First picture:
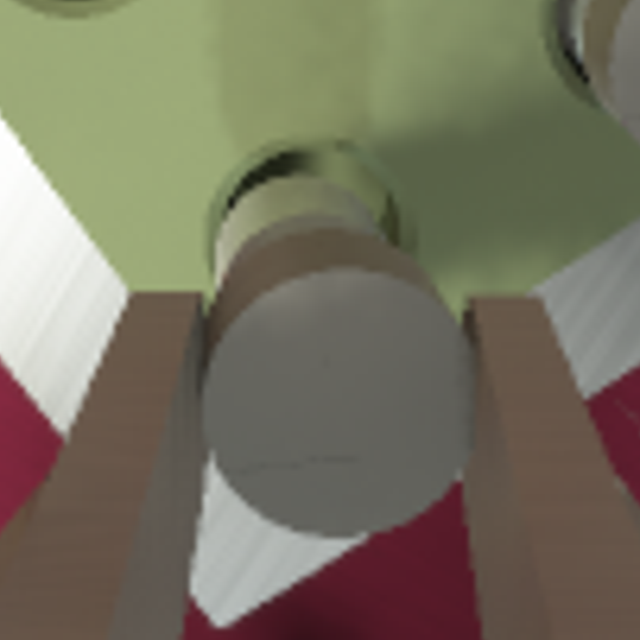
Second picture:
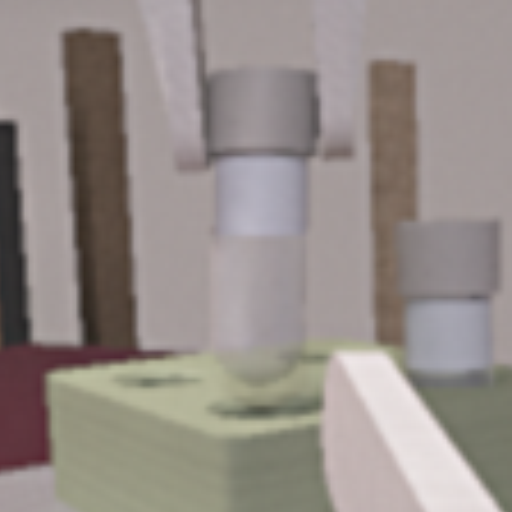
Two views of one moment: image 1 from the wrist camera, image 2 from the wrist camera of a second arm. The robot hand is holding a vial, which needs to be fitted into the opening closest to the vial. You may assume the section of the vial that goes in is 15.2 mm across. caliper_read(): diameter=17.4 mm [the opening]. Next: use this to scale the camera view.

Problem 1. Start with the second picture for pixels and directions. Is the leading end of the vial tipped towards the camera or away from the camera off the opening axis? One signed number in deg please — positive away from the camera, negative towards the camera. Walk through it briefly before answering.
If it were straight, the vial would be seen about 80° from end-on
It's seen about 83° from end-on
Its back end leans 83 - 80 = 3° away from the camera, so its leading end points towards the camera
Final answer: -3
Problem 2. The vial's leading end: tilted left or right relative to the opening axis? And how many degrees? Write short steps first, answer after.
Leading end at [256, 384]
30 mm back along its center line: [261, 200]
If it were straight, that would be at [249, 201]
The difference has a component of 11.6 px right
At about 6.15 px/mm, that's 11.6 / 6.15 = 1.9 mm
Its back end leans asin(1.9 / 30) = 4° that way, so its leading end points left
Final answer: 4° left
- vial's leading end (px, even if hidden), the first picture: [294, 241]
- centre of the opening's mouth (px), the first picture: [310, 239]
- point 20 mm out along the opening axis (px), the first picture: [314, 303]
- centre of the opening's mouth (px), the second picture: [267, 406]
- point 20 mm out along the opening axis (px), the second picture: [262, 285]
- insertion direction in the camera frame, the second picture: [0.05, 0.99, 0.14]
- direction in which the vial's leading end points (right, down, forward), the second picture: [-0.01, 1.00, 0.09]
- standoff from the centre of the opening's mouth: 3.6 mm
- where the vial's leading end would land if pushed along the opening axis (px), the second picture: [257, 405]
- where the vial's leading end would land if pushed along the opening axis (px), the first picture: [294, 231]
